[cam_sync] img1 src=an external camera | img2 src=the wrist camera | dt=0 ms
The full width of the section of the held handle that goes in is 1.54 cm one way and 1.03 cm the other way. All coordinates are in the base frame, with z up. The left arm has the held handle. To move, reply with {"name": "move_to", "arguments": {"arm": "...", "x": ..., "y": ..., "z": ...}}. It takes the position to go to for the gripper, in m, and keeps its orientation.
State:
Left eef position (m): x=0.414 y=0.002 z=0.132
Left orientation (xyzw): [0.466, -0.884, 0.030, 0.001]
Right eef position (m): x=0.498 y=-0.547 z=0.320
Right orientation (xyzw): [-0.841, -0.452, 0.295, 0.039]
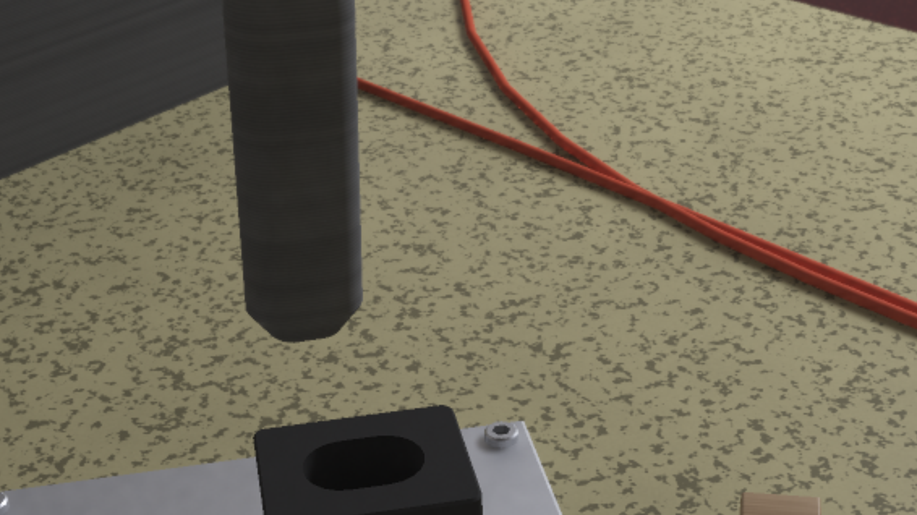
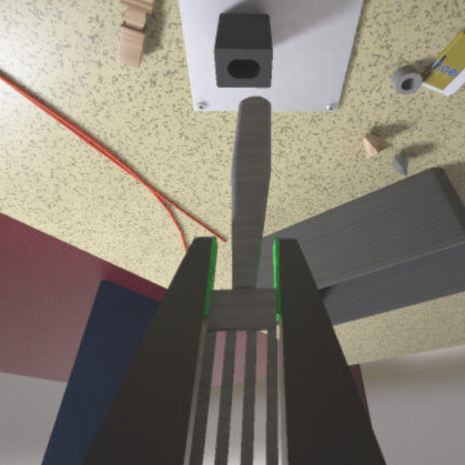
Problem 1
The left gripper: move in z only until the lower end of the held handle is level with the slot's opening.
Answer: {"name": "move_to", "arguments": {"arm": "left", "x": 0.414, "y": 0.002, "z": 0.113}}
